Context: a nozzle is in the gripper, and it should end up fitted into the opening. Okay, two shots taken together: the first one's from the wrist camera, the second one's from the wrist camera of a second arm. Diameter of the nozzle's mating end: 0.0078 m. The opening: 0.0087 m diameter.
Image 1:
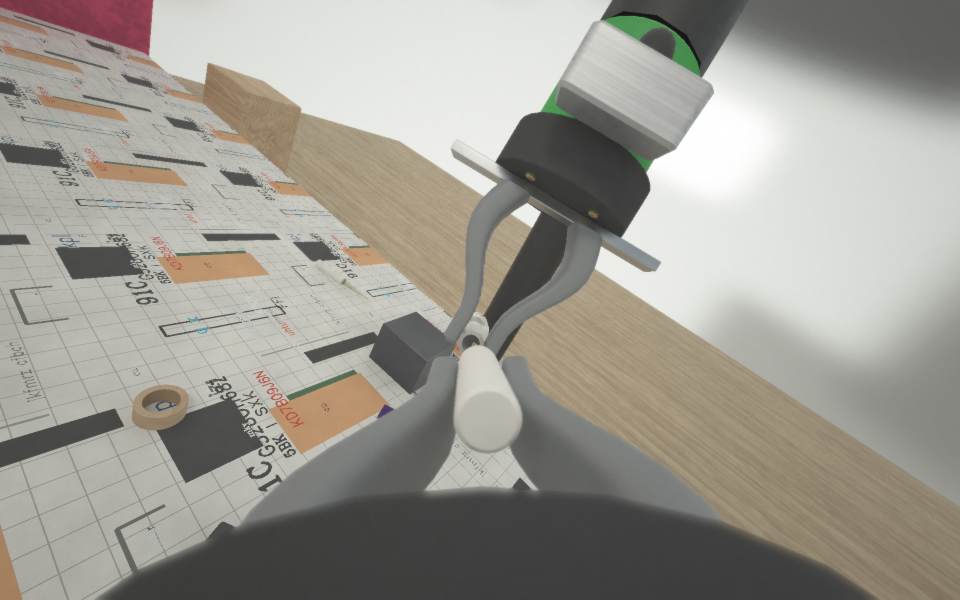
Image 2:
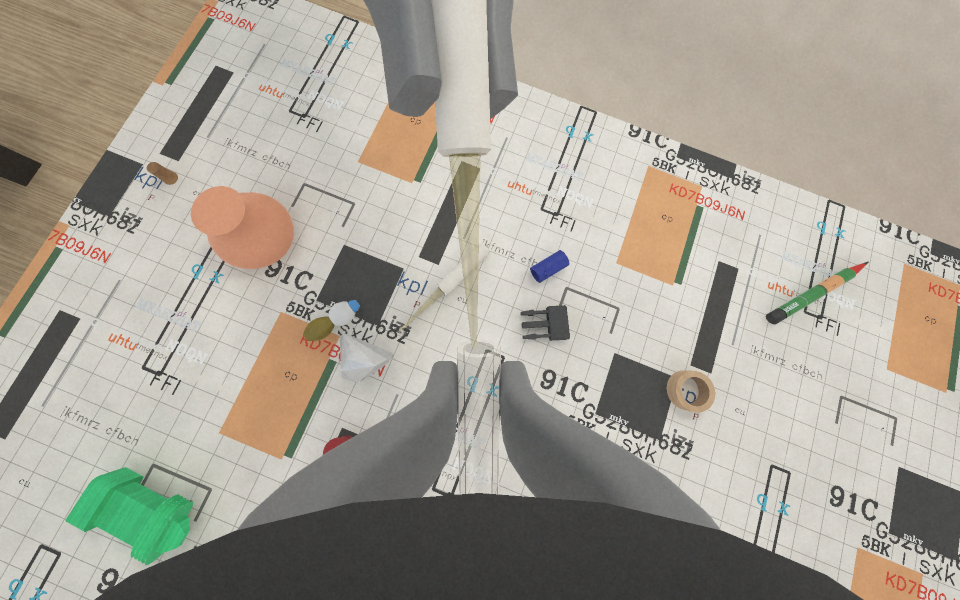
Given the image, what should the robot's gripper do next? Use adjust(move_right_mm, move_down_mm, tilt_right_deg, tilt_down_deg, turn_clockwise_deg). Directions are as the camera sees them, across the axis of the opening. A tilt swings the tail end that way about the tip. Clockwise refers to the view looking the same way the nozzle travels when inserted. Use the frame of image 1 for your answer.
adjust(-1.5, 0.0, -2, -1, 0)
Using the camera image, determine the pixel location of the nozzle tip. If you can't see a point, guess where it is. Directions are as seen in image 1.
(474, 344)
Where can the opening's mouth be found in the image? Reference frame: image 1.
(470, 343)
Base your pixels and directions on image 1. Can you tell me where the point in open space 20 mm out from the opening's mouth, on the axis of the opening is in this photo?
(469, 349)
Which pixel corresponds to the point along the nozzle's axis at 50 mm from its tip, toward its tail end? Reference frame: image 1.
(477, 363)
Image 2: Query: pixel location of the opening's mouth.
(478, 347)
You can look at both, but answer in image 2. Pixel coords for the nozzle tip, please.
(474, 346)
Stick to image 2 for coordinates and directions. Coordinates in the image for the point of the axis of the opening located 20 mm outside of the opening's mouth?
(478, 279)
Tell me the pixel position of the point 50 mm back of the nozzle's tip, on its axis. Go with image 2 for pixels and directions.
(465, 160)
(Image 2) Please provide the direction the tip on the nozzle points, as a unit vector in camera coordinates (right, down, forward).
[0.04, 0.97, 0.25]
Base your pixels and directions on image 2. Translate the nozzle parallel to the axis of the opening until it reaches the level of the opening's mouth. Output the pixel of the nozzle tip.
(474, 348)
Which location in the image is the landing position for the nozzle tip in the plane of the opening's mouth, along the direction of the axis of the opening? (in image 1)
(474, 343)
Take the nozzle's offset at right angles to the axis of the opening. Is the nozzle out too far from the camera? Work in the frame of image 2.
No
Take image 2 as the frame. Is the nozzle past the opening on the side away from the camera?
No
